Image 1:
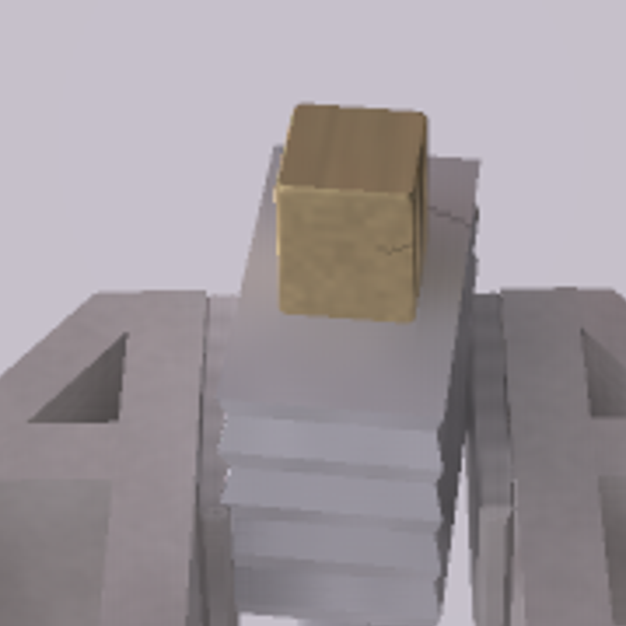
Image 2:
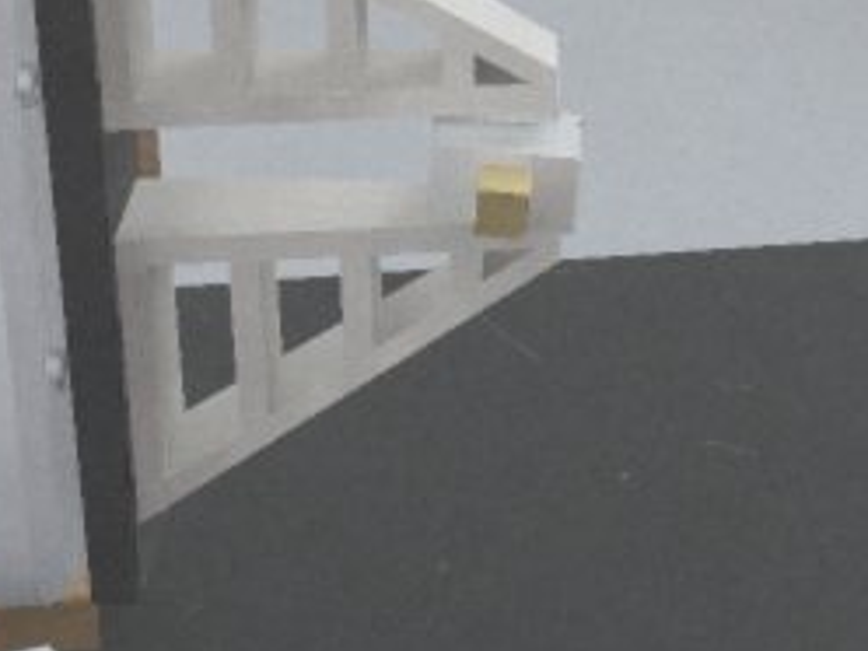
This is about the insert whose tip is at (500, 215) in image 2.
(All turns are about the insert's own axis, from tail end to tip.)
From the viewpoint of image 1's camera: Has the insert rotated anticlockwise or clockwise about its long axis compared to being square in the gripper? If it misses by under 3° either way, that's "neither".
Clockwise
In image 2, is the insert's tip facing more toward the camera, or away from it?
Toward
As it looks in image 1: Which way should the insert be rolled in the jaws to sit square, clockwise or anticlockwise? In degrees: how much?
Anticlockwise, 7°
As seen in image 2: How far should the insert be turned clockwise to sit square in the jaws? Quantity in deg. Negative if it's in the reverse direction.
-7
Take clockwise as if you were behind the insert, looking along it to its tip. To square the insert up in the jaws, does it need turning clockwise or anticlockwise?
Clockwise
